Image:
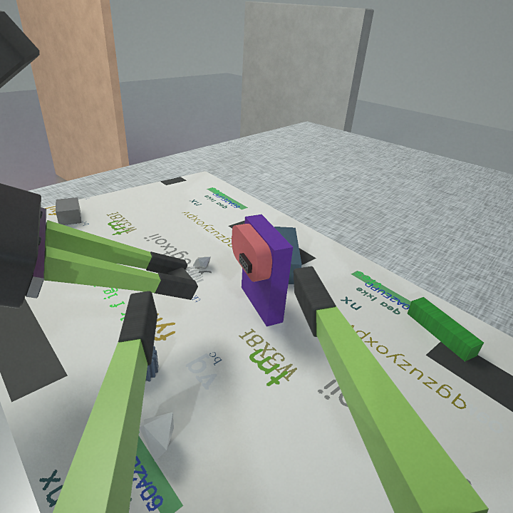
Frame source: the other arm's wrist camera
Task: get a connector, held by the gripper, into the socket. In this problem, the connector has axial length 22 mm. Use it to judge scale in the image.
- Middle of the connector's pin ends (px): x=198, y=273
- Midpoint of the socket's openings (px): x=243, y=263
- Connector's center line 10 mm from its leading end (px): x=187, y=277
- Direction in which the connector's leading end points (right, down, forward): [0.83, -0.33, 0.45]
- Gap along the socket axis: 37.8 mm
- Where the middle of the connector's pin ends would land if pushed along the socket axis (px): x=243, y=264
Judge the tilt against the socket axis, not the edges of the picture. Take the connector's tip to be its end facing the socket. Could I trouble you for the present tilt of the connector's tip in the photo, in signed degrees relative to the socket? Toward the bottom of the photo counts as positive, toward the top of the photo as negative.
-10°
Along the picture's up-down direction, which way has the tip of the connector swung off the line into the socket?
Upward
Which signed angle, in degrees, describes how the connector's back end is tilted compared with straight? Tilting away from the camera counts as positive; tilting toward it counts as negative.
-6°
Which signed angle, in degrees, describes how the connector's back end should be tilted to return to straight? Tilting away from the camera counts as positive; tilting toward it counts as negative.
+6°
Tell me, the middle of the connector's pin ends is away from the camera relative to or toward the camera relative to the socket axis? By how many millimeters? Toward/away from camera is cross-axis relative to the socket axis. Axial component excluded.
Hard to tell from this view: somewhere between 7.0 mm toward and 4.0 mm away. A closer look or another angle would help.
